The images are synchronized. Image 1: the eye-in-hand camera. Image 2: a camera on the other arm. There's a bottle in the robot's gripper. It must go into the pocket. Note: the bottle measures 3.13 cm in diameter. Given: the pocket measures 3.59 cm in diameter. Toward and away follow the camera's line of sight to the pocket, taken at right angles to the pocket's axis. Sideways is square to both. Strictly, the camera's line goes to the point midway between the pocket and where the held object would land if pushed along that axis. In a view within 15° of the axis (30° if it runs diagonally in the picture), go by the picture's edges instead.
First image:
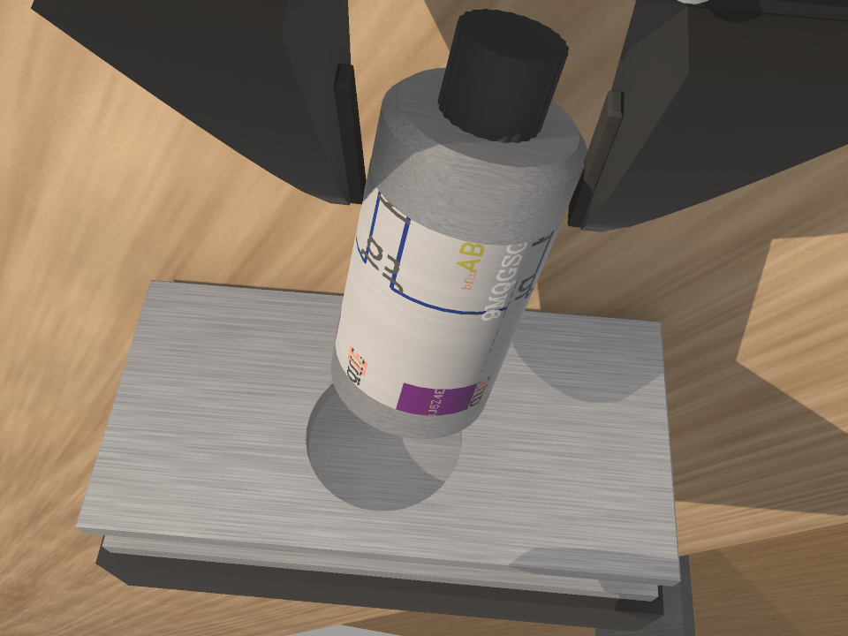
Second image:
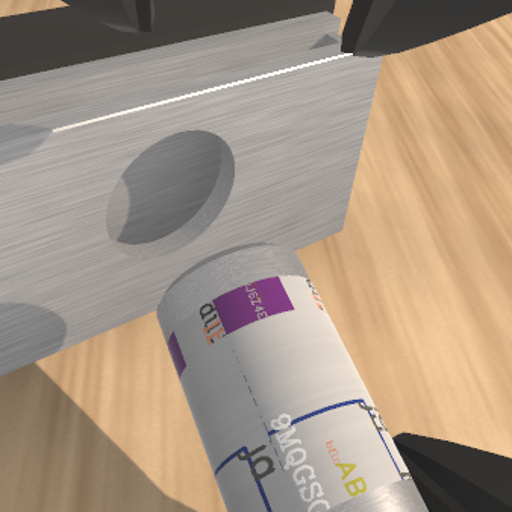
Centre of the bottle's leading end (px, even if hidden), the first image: (408, 381)
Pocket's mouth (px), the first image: (384, 434)
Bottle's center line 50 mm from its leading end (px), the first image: (473, 167)
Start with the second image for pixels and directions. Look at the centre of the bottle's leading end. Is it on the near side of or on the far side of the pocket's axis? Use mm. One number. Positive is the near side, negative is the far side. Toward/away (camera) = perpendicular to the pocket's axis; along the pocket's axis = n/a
3.3
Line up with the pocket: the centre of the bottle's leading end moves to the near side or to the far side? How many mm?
Far side, 3.3 mm
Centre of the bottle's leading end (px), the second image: (225, 280)
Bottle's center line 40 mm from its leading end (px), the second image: (310, 476)
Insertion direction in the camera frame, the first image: [-0.02, 0.50, 0.87]
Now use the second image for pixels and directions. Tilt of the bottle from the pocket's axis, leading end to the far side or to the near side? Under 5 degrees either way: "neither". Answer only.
Near side
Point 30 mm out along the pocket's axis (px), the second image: (249, 274)
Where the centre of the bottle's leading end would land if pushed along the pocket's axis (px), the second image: (153, 203)
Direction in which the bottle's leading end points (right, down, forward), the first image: [-0.21, 0.71, 0.67]
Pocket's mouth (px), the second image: (173, 196)
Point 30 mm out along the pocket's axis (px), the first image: (380, 377)
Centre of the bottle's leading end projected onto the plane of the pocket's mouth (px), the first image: (408, 436)
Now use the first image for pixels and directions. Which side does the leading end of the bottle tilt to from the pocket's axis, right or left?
Left
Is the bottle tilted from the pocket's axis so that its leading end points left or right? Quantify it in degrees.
Left, 12 degrees
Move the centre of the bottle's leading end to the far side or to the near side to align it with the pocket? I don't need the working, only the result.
Far side
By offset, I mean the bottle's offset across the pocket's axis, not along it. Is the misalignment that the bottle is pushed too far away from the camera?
No
